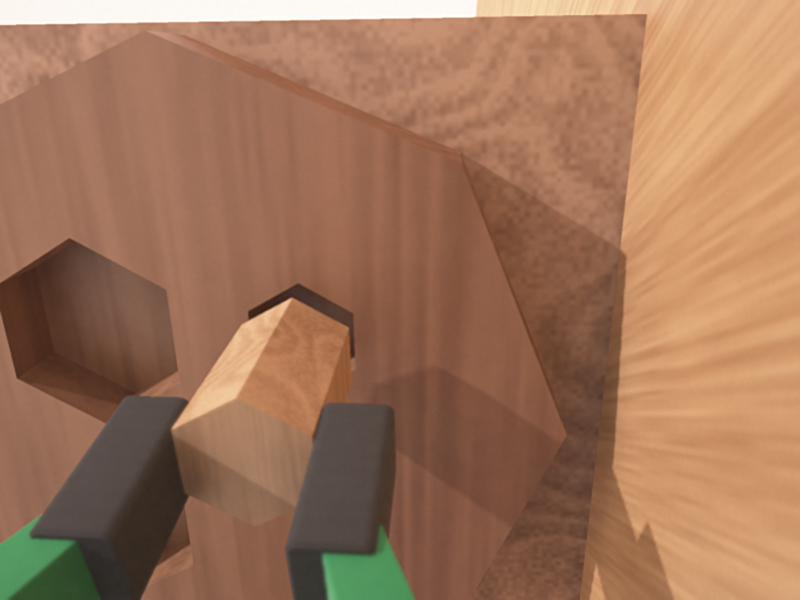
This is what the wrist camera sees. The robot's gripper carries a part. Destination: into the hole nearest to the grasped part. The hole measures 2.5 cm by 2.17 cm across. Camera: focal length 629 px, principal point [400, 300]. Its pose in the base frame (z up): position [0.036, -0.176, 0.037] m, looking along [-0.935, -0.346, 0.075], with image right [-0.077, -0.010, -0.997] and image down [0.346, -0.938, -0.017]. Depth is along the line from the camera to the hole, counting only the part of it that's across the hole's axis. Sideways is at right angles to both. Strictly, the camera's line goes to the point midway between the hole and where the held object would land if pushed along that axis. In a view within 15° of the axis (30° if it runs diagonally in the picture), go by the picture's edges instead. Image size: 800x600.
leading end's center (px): [297, 353]
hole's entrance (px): [302, 340]
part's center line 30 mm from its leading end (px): [250, 454]
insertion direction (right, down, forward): [0.08, -0.35, 0.94]
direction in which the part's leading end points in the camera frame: [0.09, -0.43, 0.90]
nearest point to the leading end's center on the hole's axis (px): [292, 357]
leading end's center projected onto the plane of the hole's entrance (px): [306, 336]
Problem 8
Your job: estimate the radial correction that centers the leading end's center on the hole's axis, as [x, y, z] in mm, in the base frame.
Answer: [0.0, -1.0, 1.0]
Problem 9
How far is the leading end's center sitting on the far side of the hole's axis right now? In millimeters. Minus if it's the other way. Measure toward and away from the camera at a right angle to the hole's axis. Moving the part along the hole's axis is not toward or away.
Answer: -1.4
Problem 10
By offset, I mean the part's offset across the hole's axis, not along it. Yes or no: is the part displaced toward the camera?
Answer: Yes
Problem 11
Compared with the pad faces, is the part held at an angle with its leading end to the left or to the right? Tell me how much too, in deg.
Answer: right, 1 degree
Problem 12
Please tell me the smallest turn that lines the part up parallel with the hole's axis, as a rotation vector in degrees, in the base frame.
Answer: [0, 1, 5]
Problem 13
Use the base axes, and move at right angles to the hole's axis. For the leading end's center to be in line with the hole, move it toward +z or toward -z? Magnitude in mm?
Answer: +z, 1.0 mm
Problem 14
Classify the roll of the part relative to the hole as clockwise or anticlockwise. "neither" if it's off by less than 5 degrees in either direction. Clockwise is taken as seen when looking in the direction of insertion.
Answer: neither
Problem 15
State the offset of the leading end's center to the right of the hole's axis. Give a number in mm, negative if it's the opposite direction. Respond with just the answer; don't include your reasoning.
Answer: +0.4
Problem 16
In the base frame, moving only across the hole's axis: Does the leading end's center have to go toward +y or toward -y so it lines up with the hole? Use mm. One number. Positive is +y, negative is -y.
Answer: -1.0
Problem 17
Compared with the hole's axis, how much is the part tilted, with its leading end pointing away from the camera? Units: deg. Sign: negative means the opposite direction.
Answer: -5
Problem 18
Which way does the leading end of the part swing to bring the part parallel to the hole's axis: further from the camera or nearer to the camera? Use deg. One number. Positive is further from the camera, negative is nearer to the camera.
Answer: +5
